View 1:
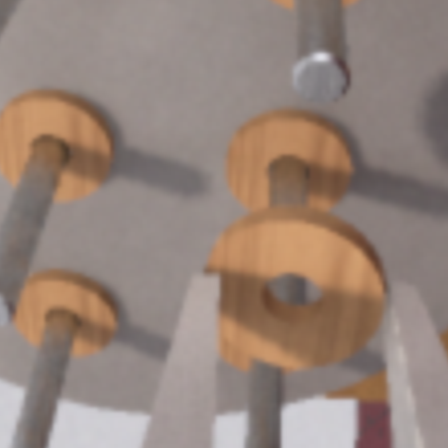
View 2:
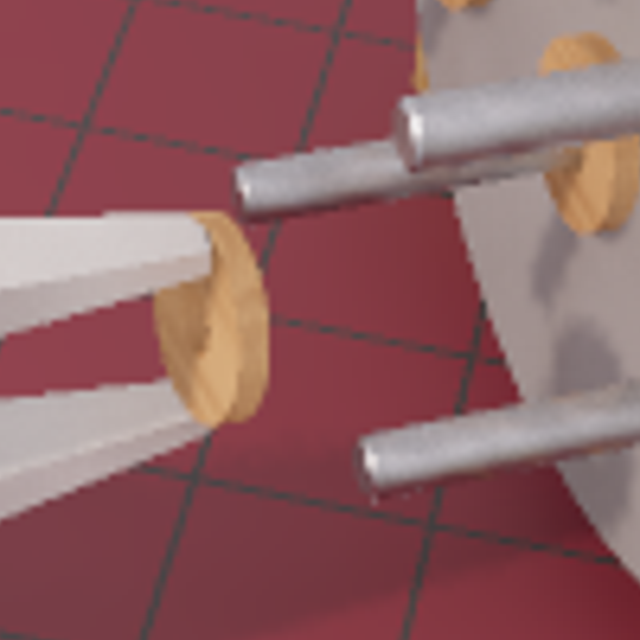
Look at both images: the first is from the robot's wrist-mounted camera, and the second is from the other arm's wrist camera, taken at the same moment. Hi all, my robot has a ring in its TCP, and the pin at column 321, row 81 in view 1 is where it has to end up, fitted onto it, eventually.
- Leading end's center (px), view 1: (296, 281)
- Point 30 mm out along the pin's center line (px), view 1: (326, 196)
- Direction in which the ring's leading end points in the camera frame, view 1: [0.18, -0.48, 0.86]
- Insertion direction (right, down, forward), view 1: [0.05, -0.58, 0.81]
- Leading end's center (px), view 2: (225, 316)
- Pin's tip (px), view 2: (361, 470)
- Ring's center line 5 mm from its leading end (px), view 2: (195, 321)
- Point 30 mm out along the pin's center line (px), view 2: (160, 511)
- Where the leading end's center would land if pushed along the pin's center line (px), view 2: (287, 304)
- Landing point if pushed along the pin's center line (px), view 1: (296, 244)

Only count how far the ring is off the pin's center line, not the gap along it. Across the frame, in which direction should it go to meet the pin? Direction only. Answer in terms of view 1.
right

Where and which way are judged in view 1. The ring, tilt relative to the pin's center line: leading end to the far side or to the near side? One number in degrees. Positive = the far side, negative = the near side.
+6

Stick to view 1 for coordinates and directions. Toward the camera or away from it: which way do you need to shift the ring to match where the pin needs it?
Toward

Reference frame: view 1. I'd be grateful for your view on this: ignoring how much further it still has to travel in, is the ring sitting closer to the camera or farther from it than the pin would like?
farther

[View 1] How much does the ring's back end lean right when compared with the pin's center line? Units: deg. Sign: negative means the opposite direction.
-7

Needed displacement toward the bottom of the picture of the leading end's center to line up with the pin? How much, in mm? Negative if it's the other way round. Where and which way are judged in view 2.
+25.4
